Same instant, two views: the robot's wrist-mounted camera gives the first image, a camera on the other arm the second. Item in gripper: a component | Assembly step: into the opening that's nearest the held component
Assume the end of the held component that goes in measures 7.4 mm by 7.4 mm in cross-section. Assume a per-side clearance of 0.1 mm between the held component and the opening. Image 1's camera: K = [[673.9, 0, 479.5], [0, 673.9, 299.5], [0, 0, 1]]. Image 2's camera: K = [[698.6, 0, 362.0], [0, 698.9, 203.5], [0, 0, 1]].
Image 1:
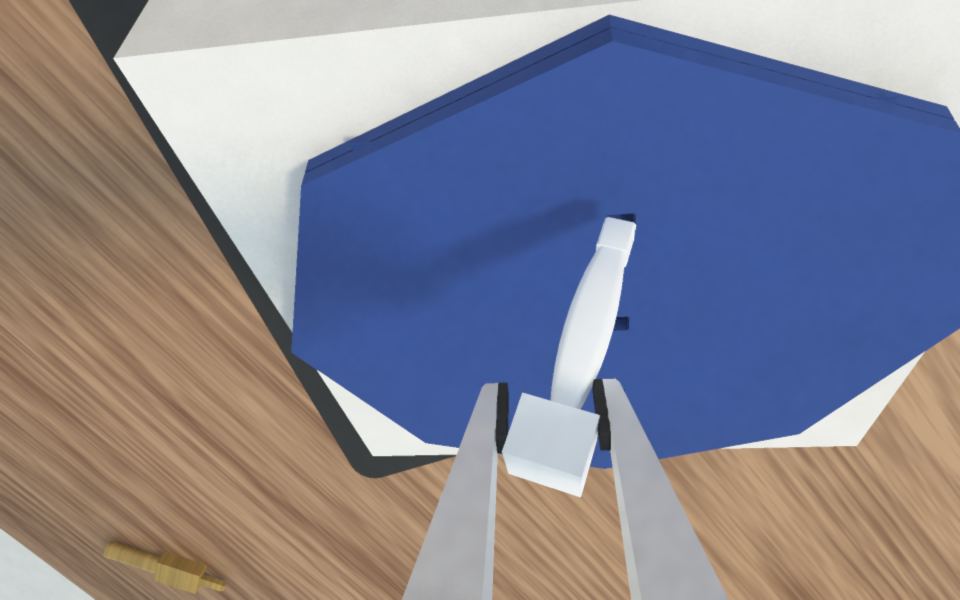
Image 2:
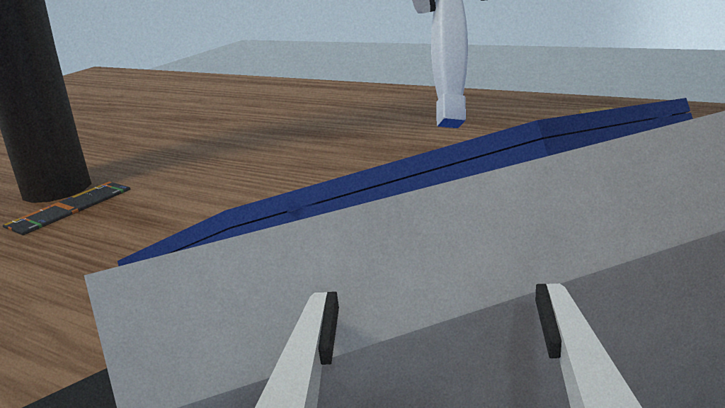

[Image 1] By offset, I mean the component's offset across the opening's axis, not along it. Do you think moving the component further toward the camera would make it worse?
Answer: Yes

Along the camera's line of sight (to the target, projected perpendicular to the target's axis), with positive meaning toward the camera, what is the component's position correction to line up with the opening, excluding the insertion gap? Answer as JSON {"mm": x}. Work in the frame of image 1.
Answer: {"mm": -11}

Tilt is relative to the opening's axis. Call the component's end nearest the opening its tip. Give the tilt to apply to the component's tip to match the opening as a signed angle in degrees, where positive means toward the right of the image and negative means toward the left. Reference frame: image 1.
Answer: -19°

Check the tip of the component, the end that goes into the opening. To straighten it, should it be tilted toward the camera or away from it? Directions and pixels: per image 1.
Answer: Away from it
